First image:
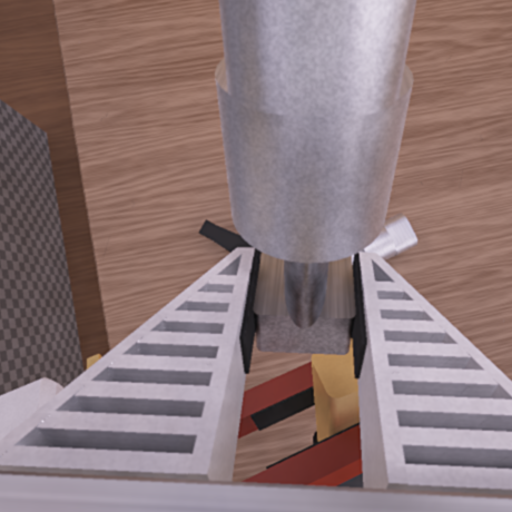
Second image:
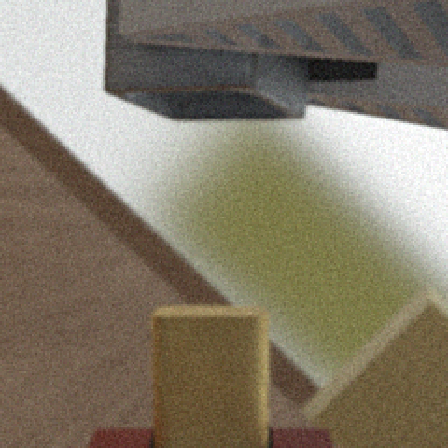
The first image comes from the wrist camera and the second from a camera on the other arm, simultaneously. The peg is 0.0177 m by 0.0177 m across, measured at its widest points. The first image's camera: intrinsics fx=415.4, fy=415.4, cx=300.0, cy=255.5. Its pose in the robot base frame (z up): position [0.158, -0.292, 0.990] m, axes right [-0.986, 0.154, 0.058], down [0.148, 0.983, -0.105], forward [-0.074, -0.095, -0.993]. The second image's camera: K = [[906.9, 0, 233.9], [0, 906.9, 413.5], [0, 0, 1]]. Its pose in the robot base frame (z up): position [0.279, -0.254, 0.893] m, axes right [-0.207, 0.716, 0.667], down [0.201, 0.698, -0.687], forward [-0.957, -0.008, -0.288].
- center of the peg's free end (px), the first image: (345, 366)
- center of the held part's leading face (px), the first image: (304, 316)
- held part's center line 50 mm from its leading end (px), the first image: (311, 133)
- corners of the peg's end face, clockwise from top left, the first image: (308, 353), (358, 335), (385, 379), (330, 401)
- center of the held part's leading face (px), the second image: (208, 106)
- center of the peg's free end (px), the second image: (211, 311)
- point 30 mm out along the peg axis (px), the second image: (210, 111)
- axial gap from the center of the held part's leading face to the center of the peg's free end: 29.2 mm
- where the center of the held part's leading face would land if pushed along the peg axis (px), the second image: (209, 318)
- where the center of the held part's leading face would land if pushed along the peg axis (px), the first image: (309, 380)
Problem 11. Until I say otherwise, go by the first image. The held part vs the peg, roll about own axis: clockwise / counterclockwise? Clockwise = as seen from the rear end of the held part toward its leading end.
clockwise
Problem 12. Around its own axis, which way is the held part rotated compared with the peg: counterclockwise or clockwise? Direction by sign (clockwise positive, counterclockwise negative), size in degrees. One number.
23
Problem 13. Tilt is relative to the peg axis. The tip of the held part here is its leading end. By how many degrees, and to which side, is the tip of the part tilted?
5° to the left
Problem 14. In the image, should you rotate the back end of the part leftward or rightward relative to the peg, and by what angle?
Leftward, 5°
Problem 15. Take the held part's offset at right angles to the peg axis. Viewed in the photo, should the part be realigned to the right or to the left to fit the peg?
Right
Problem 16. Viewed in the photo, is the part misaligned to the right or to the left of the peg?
Left
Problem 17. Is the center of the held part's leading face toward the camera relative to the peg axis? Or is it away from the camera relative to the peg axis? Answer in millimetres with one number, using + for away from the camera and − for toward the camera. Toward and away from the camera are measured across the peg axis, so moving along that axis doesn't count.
-4.5
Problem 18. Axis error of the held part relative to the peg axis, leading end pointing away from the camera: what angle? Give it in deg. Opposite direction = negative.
2
